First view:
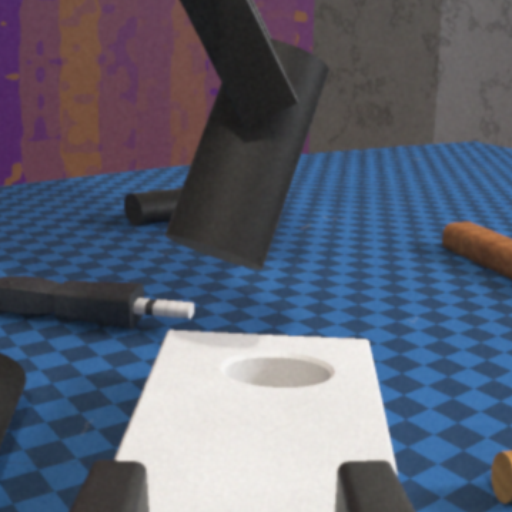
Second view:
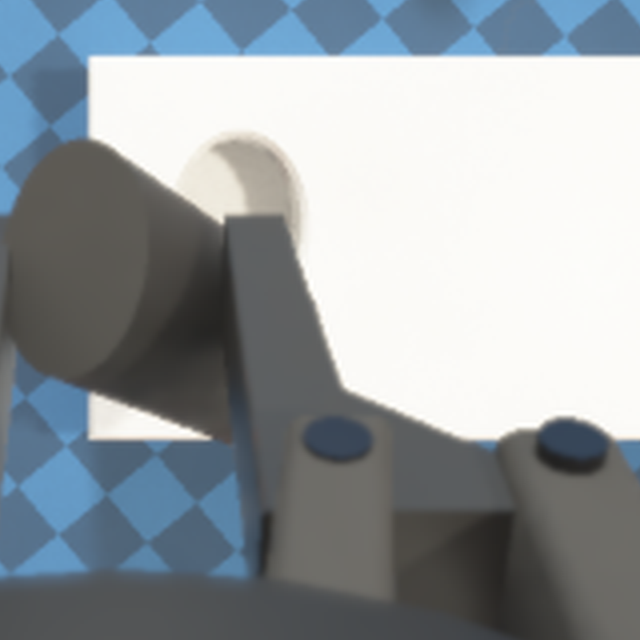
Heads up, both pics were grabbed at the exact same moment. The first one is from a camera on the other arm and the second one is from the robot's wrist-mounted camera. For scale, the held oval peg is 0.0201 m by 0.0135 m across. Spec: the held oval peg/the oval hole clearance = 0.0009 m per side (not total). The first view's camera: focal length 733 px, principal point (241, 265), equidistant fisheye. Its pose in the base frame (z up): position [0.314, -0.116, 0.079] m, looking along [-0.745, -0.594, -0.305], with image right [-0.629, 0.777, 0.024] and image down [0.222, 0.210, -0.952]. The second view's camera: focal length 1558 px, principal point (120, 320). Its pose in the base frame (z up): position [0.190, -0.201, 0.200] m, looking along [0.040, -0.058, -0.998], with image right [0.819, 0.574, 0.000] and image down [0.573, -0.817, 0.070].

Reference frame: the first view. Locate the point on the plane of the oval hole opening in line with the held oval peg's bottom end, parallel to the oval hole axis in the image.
(212, 367)
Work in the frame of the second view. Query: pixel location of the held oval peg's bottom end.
(264, 359)
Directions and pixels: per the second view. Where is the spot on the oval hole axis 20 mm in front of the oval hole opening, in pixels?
(253, 230)
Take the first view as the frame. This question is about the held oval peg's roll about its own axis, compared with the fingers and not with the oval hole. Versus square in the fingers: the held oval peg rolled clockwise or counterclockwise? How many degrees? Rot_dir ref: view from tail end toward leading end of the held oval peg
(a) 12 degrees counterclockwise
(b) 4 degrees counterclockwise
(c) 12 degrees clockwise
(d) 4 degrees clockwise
d
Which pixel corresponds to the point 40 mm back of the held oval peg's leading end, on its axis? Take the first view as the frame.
(277, 70)
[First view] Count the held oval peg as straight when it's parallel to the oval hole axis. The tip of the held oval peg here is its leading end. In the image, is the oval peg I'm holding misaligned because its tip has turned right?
No
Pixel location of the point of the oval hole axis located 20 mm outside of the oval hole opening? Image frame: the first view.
(281, 276)
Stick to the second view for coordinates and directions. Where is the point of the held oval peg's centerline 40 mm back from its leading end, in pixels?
(92, 267)
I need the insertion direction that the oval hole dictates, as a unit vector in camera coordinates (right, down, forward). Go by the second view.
[0.00, -0.07, 1.00]
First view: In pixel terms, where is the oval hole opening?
(277, 368)
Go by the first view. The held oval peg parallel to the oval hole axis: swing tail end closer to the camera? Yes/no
yes
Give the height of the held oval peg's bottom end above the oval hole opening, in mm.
24.6 mm
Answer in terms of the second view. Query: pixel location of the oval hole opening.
(239, 228)
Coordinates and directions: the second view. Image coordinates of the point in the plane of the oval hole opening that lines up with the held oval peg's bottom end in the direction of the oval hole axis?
(245, 339)
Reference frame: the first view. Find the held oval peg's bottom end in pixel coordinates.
(213, 252)
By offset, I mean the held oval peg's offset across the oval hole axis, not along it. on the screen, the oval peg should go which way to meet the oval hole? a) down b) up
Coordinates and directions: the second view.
b
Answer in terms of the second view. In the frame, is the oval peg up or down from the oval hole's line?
It's down from the line in the frame.
